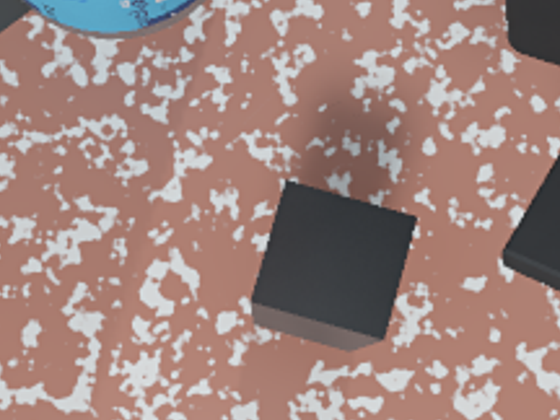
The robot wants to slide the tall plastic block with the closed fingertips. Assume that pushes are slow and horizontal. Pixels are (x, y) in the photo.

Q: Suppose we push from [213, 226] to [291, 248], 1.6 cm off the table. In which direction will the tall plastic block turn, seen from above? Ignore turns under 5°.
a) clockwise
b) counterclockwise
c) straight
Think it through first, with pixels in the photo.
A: In the photo, it goes mostly right.
The center of mass is at [322, 279]. Projected to the push's height, it's at [318, 286].
The push's line passes above the center of mass.
Pushing right, above the center of mass, turns it clockwise.
Answer: a
